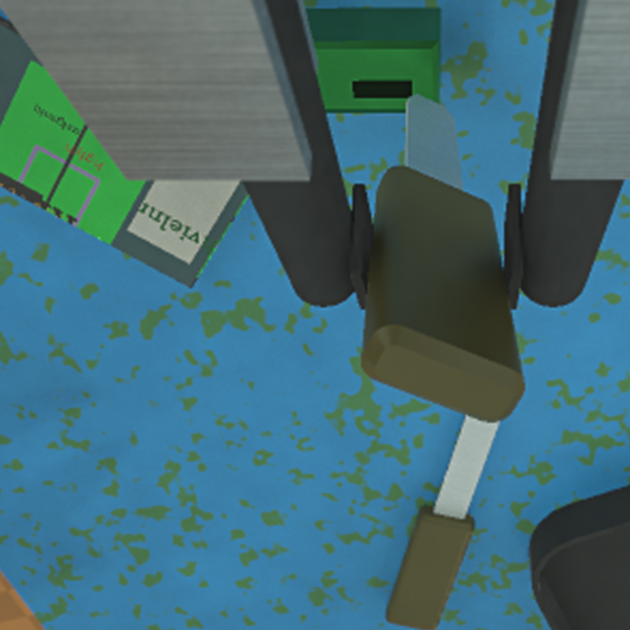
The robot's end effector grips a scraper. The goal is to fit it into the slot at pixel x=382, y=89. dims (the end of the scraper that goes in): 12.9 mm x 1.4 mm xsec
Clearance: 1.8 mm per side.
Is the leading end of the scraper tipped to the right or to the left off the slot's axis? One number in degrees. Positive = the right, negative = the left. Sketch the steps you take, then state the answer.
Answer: Leading end at (430, 101)
50 mm back along its center line: (433, 173)
If it were straight, that would be at (423, 177)
The difference has a component of 8.9 px to the right
At about 4.71 px/mm, that's 8.9 / 4.71 = 1.9 mm
Its rear end leans asin(1.9 / 50) = 2° that way, so its leading end points to the left
Answer: -2

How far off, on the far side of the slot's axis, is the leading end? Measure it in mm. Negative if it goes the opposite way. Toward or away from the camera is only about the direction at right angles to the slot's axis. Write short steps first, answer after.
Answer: Leading end at (430, 101), slot at (382, 89)
Gap along the axis ≈ 16.3 mm
Pushed straight in, it lands at (431, 82)
Its miss has a component of 15.0 px nearer to the camera
Scale that way ≈ 3.48 px/mm
Offset = 15.0 / 3.48 = 4.3 mm
Answer: -4.3

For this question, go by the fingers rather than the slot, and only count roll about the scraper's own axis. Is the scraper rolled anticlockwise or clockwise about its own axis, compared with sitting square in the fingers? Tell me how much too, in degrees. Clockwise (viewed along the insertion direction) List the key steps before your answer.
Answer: Across its leading end, its midline runs from (415, 94) to (444, 107)
Square in the fingers, that would run from (414, 101) to (445, 101)
So it's rolled about 26° clockwise
Answer: 26 degrees clockwise

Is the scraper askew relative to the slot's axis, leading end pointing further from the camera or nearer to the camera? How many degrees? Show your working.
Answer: If it were straight, the scraper would be seen about 19° from end-on
It's seen about 18° from end-on
Its rear end leans 19 - 18 = 1° nearer to the camera, so its leading end points further from the camera
Answer: 1 degree further

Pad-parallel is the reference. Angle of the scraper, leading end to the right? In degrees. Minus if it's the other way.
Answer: -2

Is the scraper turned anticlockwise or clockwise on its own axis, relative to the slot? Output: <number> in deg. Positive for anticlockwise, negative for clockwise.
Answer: -26

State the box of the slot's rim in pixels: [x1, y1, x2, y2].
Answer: [352, 80, 412, 97]

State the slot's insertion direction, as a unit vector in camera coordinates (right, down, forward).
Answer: [0.01, -0.45, 0.89]

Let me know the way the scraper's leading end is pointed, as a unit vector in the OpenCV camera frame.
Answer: [-0.03, -0.43, 0.90]

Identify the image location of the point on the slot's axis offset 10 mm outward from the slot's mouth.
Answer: (379, 100)
